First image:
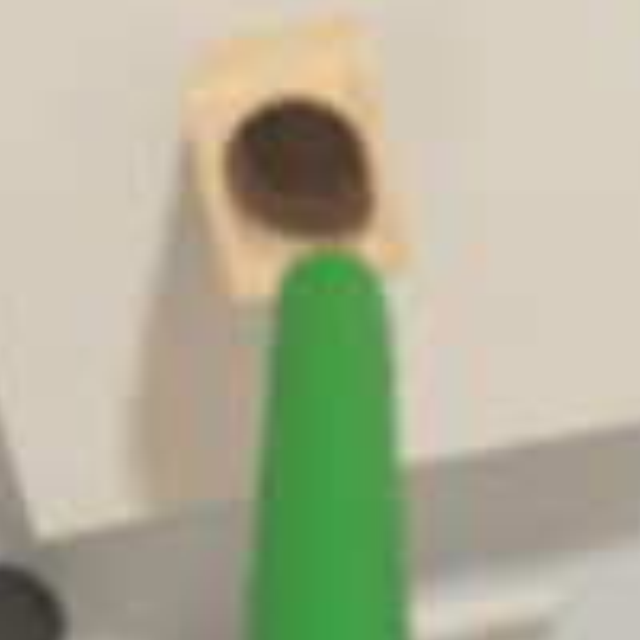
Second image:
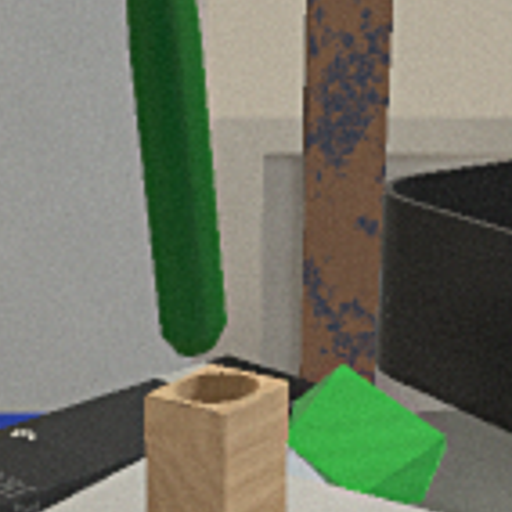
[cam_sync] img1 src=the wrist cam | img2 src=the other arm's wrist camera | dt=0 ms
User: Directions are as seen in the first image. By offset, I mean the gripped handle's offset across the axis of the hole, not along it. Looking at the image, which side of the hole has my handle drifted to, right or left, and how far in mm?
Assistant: Right, 3 mm
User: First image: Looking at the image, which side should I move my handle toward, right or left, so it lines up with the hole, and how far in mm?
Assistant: Left, 3 mm
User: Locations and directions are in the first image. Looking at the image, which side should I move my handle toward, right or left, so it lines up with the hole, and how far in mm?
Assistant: Left, 3 mm
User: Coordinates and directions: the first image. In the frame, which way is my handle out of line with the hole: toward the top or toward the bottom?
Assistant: bottom
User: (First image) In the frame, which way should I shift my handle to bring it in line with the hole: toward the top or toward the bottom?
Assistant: top
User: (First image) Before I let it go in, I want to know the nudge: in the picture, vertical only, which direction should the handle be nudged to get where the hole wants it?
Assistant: Up
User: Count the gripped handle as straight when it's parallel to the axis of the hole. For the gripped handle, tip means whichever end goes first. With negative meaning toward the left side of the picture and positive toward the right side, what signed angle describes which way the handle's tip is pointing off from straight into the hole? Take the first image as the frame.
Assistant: +2°
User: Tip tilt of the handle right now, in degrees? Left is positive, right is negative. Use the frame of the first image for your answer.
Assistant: -2°
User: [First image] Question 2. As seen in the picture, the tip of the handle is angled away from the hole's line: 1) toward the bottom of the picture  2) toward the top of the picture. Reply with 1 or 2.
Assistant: 2
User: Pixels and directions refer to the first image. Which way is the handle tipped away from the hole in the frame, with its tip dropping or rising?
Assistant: rising
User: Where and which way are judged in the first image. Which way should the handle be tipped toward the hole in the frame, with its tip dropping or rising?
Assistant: dropping
